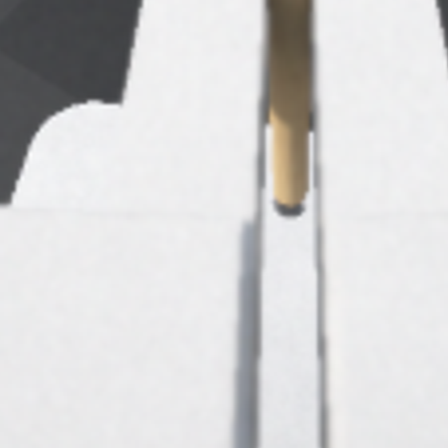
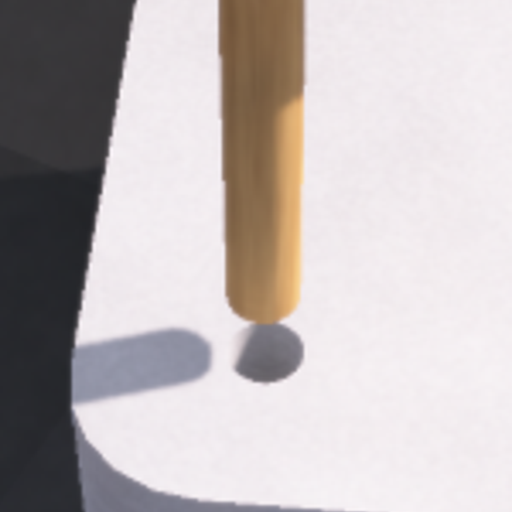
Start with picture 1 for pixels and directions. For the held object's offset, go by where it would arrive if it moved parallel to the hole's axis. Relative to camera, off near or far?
Near
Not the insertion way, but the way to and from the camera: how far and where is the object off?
0.9 mm too close to the camera
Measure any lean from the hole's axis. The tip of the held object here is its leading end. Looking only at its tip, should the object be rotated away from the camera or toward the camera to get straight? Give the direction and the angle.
Away from the camera, 3.5°
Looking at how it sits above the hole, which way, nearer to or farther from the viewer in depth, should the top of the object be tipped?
Toward the viewer
